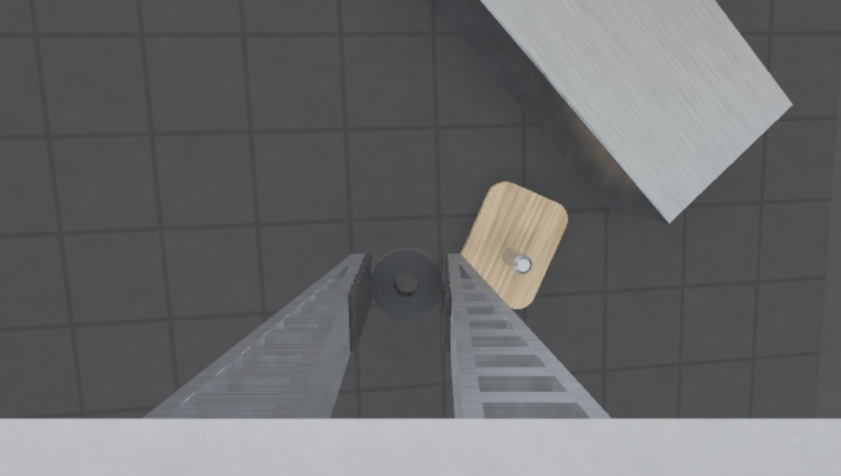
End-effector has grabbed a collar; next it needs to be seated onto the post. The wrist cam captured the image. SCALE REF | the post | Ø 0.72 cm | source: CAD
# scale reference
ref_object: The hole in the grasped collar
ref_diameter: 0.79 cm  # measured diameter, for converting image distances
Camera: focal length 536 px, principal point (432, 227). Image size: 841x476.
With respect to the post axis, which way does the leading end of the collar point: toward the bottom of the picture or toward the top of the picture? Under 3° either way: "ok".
ok
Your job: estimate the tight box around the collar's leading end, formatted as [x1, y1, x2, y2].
[372, 246, 441, 314]
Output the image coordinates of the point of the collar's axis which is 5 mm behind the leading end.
(406, 284)
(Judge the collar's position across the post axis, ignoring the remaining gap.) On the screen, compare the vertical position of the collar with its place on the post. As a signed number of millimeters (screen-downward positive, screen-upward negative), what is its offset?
+2.1 mm
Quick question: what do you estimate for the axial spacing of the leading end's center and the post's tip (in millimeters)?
10.3
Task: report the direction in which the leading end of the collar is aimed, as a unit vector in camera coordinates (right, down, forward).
[0.00, -0.13, 0.99]
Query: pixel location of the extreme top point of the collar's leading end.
(407, 246)
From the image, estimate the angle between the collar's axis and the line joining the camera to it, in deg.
13.5
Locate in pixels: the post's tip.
(523, 265)
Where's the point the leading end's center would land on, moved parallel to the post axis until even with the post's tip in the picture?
(404, 274)
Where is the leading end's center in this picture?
(407, 280)
